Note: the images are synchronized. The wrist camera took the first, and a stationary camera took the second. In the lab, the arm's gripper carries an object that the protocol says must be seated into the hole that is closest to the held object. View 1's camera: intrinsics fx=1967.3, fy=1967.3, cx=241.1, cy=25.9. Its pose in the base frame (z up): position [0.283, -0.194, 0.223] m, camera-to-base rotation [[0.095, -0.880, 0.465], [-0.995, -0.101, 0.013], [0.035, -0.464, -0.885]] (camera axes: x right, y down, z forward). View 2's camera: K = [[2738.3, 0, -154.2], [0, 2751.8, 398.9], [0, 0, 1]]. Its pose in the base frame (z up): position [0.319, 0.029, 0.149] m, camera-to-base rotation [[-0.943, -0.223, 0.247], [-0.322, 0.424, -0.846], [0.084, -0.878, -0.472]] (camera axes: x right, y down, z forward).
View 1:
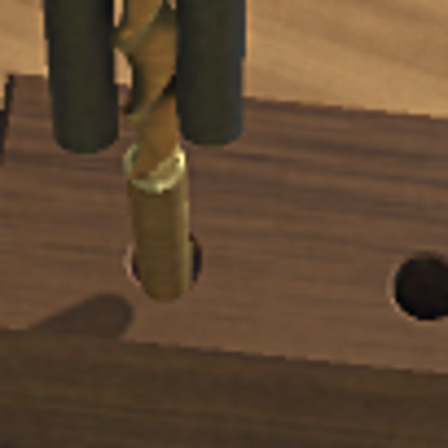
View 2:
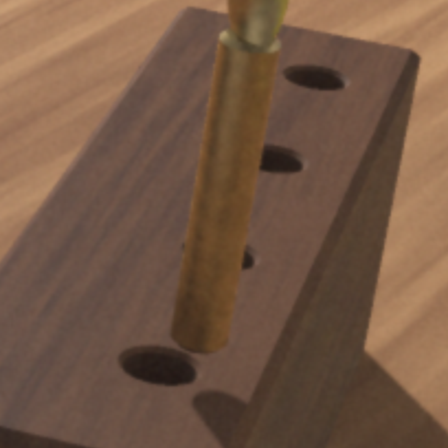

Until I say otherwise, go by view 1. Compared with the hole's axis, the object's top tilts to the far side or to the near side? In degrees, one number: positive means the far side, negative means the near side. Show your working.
If it were straight, the object would be seen about 20° from end-on
It's seen about 20° from end-on
Its top leans 20 - 20 = 0°
Answer: 0
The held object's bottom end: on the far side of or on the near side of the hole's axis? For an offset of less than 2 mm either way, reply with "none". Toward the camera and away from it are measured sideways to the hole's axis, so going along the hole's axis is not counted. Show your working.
View 1: bottom at x=165, y=278, hole at x=164, y=259
View 2: bottom at x=198, y=342, hole at x=160, y=365
Let g be the gap along the axis, d the offset away from view 1's camera, and s the offset to the right in view 1
s ≈ 0.1 mm
In view 1 it looks -1.8 mm out along the axis: 0.36 g + 0.93 d = -1.8
In view 2 it looks 2.5 mm out along the axis: 0.89 g + 0.02 d + 0.45 s = 2.5
Solving: g = 2.8 mm, d = -3.0 mm
Answer: near side
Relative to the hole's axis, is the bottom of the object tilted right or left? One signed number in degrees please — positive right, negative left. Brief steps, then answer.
Bottom at x=165, y=278
50 mm back along its center line: x=144, y=49
If it were straight, that would be at x=166, y=42
The difference has a component of 21.6 px left
At about 13.46 px/mm, that's 21.6 / 13.46 = 1.6 mm
Its top leans asin(1.6 / 50) = 2° that way, so its bottom points right
Answer: 2
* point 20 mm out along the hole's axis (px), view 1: x=164, y=180
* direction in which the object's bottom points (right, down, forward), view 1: [0.00, 0.45, 0.89]
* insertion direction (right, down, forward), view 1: [-0.03, 0.46, 0.89]
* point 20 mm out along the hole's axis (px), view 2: x=192, y=156
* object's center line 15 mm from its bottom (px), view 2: x=224, y=188
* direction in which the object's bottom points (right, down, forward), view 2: [-0.09, 0.86, 0.50]
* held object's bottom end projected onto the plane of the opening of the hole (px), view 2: x=193, y=370
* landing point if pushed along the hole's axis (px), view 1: x=165, y=288
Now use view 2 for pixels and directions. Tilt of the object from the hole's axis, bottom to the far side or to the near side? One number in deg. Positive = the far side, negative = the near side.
2
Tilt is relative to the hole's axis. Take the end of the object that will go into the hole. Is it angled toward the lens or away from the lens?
Away from the lens
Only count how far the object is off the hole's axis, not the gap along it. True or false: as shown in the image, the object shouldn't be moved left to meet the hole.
False
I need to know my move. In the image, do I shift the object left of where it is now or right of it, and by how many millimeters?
Left of it, 3.0 mm
